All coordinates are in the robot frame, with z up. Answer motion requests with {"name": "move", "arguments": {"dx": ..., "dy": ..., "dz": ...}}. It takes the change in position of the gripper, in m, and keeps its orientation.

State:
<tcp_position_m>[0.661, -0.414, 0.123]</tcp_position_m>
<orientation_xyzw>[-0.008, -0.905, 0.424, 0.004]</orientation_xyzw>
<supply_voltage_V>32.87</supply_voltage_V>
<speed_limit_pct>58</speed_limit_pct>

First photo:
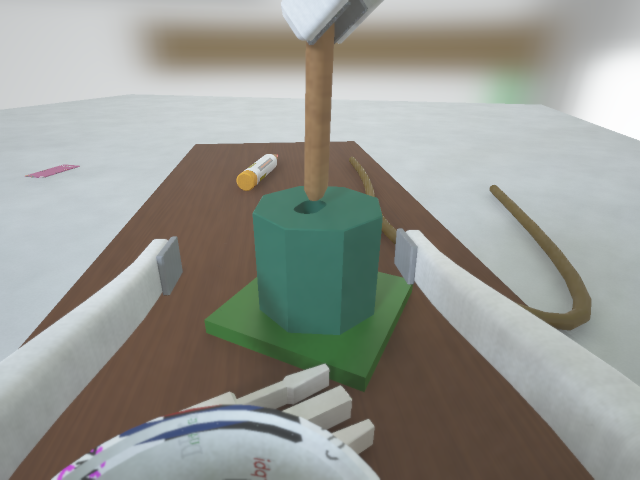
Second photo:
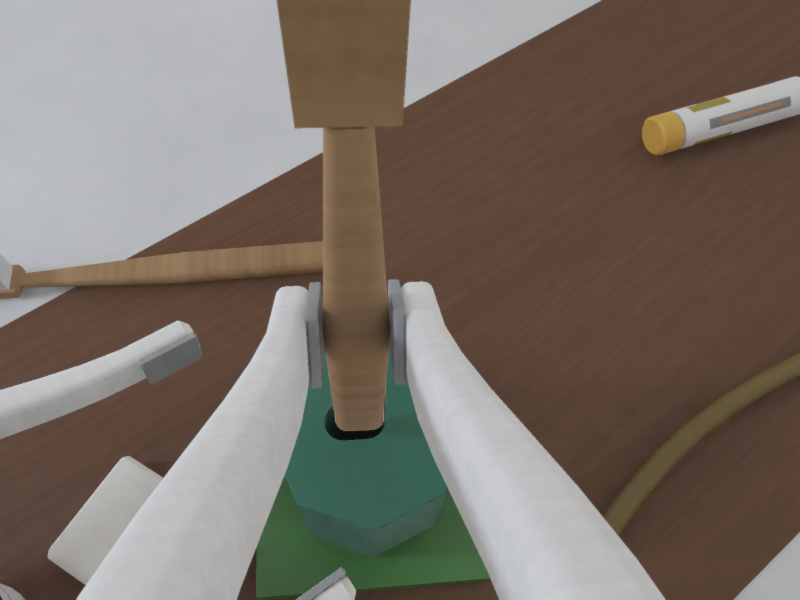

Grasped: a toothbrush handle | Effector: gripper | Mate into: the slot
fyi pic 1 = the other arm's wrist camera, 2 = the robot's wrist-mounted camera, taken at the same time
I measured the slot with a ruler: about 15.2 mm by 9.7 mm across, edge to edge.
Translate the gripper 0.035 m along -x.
{"name": "move", "arguments": {"dx": -0.035, "dy": 0.000, "dz": 0.000}}
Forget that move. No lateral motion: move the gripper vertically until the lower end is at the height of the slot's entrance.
{"name": "move", "arguments": {"dx": 0.000, "dy": 0.000, "dz": -0.003}}
